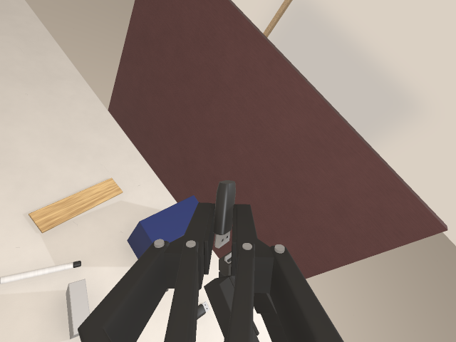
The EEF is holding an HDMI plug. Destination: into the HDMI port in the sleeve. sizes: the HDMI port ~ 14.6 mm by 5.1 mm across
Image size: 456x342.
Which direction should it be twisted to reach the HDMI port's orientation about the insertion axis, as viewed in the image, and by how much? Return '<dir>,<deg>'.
clockwise,16

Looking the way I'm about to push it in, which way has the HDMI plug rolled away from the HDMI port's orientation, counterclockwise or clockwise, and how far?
Counterclockwise, 16°.

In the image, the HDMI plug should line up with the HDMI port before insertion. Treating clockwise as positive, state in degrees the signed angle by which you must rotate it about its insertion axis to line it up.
+16°

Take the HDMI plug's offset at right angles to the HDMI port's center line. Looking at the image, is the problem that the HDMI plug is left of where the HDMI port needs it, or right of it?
It's left of it.

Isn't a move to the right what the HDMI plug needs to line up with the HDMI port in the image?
Yes

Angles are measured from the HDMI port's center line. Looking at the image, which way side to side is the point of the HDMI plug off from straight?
Left

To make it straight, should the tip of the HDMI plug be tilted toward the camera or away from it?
The tip should be tilted 13° away from the camera.

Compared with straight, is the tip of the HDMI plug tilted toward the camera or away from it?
The tip is tilted 13° toward the camera.

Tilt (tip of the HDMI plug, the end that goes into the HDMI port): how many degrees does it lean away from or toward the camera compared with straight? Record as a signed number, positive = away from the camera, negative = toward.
-13°

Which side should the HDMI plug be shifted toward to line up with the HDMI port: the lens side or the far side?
the far side

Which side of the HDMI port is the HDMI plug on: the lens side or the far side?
the lens side
